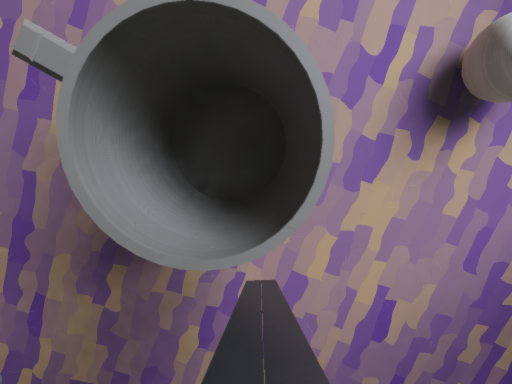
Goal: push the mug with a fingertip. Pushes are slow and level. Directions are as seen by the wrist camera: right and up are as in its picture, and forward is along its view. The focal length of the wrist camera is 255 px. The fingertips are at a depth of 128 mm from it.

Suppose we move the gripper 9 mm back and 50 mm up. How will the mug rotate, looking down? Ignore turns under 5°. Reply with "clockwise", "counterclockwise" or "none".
counterclockwise

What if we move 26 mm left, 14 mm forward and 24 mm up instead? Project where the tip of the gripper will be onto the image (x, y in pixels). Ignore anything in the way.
(214, 232)
